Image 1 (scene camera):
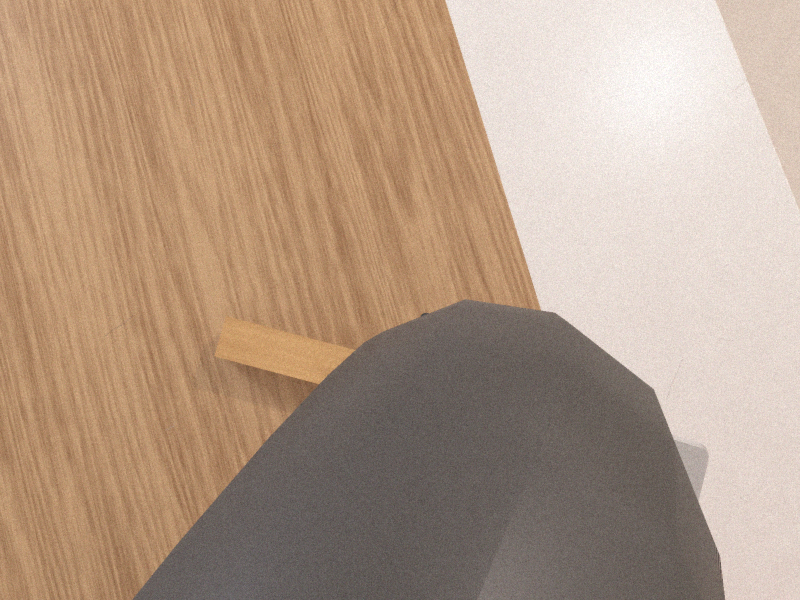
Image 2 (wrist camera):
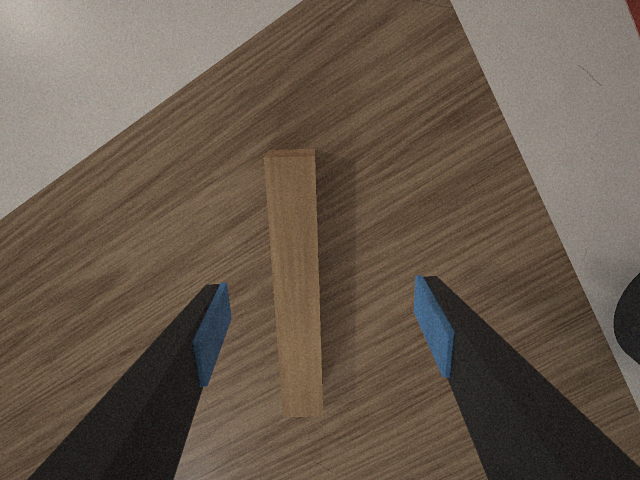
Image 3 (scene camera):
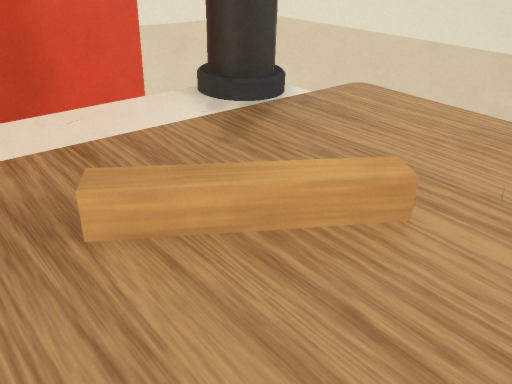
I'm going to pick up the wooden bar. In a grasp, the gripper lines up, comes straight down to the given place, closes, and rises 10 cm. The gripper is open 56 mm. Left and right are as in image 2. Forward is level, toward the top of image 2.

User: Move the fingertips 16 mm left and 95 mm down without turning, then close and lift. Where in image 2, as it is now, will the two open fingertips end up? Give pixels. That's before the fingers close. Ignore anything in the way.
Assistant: [234, 211] and [342, 207]

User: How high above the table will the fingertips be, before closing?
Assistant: 34 mm

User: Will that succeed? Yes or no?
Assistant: No
